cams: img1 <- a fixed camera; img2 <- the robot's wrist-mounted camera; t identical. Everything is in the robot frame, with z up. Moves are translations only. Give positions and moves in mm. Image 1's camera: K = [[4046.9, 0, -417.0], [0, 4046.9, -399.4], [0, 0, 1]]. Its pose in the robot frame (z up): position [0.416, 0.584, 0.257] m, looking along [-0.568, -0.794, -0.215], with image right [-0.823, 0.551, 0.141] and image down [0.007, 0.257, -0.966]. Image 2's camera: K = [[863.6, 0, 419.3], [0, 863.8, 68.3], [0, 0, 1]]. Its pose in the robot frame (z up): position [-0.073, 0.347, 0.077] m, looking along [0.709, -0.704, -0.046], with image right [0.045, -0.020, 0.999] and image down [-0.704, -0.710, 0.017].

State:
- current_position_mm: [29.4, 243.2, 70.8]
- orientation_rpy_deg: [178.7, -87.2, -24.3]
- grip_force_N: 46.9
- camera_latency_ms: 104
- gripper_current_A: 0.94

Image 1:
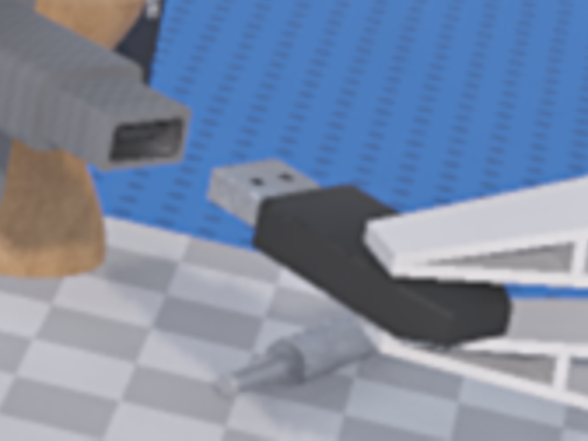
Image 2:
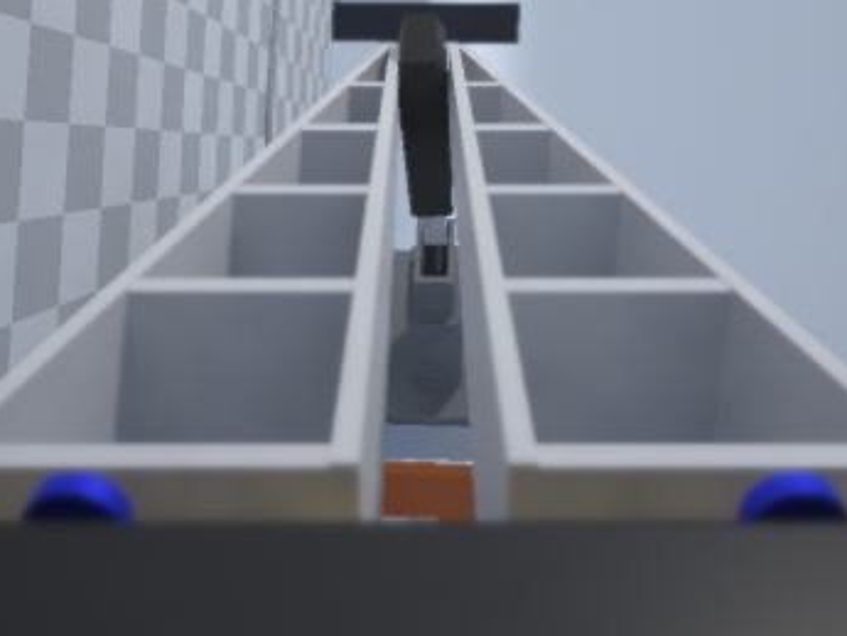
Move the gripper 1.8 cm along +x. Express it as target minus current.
[18.0, 0.0, 0.0]
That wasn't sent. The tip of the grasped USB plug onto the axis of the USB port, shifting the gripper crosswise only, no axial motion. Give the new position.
[33.0, 243.2, 70.6]
